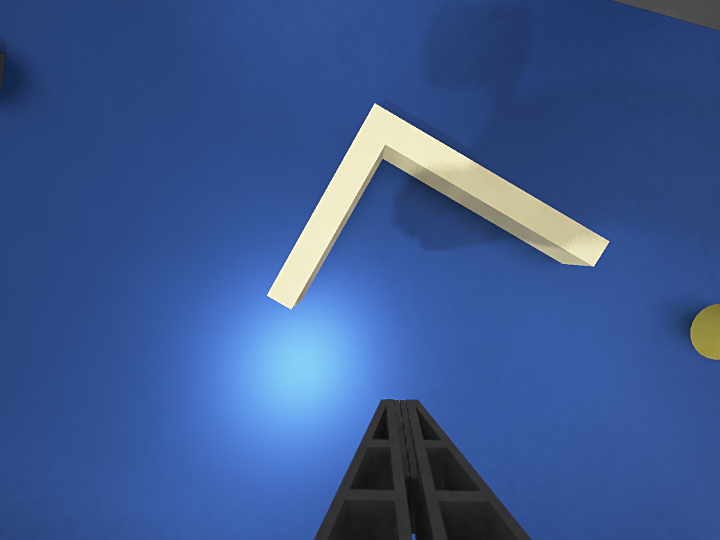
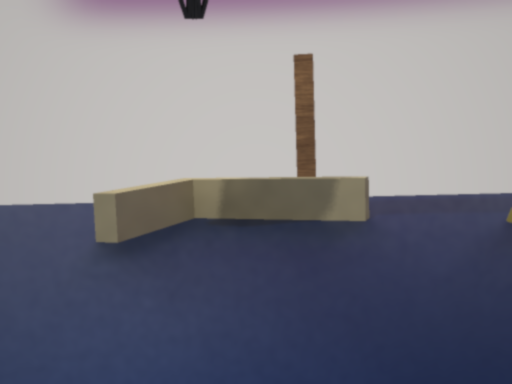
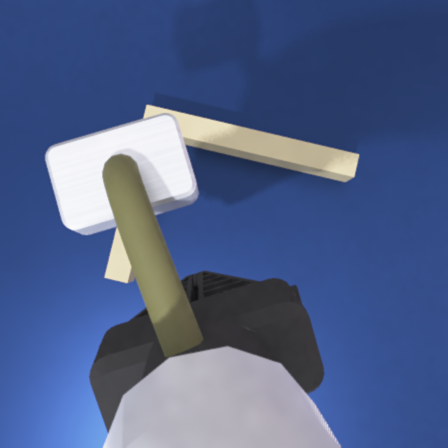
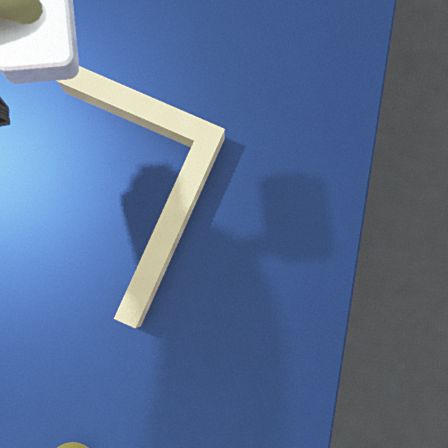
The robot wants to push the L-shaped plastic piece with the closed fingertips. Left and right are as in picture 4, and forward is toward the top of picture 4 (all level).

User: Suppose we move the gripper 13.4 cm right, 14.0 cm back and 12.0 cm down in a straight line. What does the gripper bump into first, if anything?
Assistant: Nothing
